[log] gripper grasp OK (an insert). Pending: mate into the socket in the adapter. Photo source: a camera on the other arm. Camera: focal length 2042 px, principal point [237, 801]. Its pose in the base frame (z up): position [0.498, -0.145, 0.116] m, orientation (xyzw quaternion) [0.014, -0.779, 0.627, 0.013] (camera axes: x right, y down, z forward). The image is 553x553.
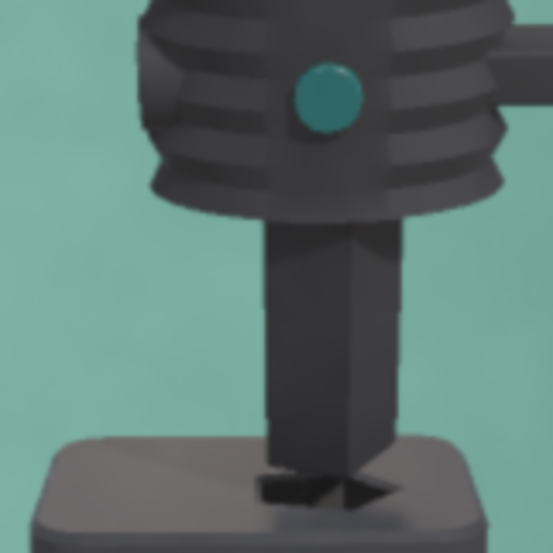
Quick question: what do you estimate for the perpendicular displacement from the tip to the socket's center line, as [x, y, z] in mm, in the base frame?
[0.1, 0.2, -0.1]
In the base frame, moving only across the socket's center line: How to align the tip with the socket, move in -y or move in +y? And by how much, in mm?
0.2 mm +y
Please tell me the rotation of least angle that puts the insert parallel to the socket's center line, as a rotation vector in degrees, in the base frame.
[16, -1, -1]
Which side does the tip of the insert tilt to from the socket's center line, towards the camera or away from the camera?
away
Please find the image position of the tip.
[324, 445]
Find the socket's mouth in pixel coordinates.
[322, 488]
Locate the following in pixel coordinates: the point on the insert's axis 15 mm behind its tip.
[325, 242]
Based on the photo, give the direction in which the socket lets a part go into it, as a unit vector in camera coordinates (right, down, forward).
[0.01, 0.91, 0.42]
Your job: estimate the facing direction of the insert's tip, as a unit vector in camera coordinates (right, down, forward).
[0.02, 0.76, 0.65]
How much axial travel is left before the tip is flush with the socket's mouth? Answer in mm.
3.0 mm
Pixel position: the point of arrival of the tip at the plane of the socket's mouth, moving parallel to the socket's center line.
[324, 487]
